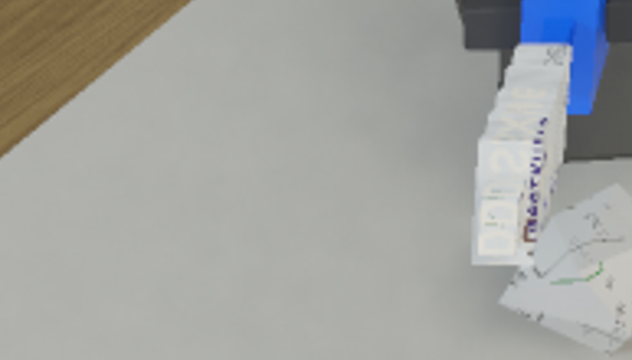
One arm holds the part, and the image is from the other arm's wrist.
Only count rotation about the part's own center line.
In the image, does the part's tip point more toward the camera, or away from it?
toward
